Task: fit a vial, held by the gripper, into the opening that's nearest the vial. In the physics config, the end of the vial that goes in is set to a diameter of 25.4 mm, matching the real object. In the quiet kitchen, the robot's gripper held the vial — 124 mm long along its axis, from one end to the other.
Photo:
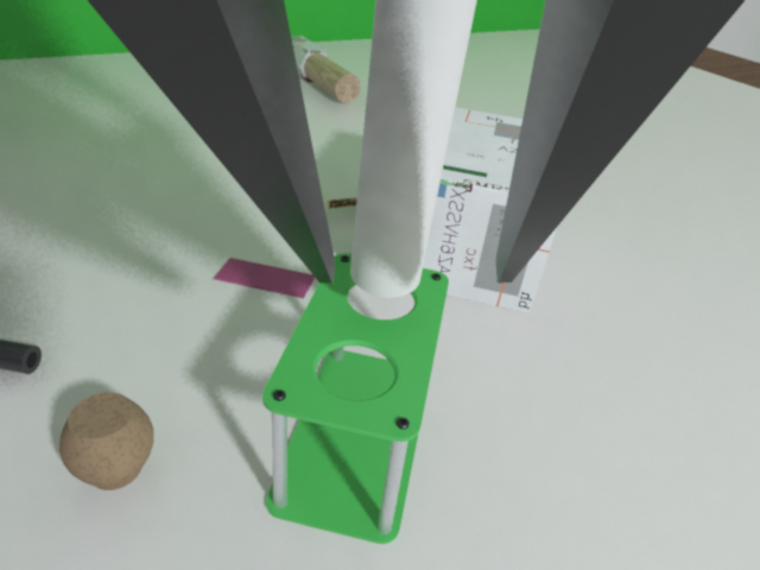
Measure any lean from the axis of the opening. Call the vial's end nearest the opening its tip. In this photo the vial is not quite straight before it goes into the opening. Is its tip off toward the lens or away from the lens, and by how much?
Away from the lens, 6°
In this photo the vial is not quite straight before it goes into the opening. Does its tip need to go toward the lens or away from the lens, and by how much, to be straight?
Toward the lens, 6°
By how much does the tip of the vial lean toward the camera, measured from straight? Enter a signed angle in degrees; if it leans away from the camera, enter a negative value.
-6°
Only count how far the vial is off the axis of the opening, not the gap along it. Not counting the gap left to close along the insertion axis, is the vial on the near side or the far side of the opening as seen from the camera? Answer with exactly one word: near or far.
near
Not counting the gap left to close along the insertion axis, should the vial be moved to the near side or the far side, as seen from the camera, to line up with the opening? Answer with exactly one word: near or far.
far
